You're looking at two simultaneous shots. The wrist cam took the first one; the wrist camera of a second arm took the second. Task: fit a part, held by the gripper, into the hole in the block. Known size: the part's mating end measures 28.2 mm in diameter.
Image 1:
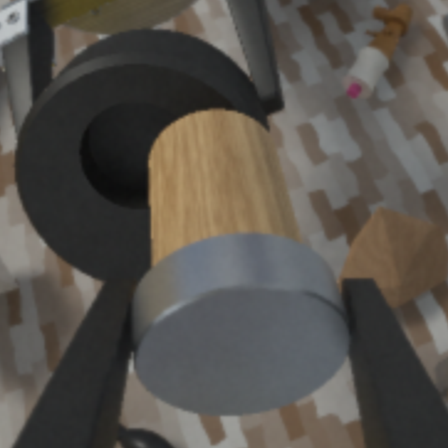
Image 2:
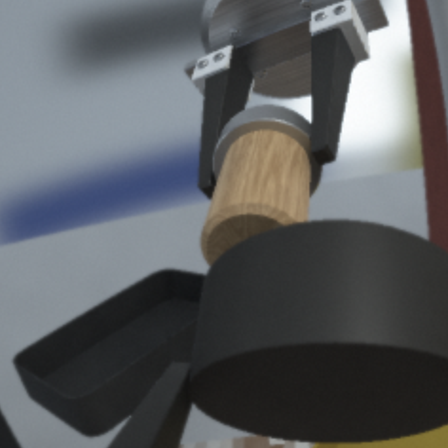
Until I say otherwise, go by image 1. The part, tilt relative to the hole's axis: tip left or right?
left
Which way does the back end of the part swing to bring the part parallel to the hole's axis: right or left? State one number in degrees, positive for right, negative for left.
-10
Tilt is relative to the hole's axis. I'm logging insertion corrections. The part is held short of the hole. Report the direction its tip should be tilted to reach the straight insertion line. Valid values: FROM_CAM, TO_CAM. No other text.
FROM_CAM
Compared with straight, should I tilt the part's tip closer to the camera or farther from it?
Farther from the camera.
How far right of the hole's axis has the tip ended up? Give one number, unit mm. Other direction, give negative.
17.0
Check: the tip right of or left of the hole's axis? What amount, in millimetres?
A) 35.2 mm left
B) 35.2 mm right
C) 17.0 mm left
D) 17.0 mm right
D
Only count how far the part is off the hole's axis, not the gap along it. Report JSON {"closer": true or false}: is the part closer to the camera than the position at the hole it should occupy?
{"closer": true}
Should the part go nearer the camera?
No
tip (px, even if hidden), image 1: (212, 158)
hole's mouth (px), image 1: (137, 157)
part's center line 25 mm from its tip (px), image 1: (224, 235)
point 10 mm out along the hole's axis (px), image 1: (131, 174)
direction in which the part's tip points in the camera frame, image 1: [-0.12, -0.62, 0.77]
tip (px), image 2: (252, 252)
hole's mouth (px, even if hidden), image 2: (325, 282)
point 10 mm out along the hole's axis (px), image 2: (325, 249)
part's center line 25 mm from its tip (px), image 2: (261, 199)
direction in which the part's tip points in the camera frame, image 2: [0.02, 0.67, -0.74]
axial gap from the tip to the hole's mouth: 11.1 mm
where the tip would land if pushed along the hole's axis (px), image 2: (248, 289)
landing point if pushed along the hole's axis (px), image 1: (214, 139)
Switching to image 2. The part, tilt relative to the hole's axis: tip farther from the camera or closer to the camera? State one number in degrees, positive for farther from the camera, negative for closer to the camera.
-15
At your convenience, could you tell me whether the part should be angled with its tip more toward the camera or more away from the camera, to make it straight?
Away
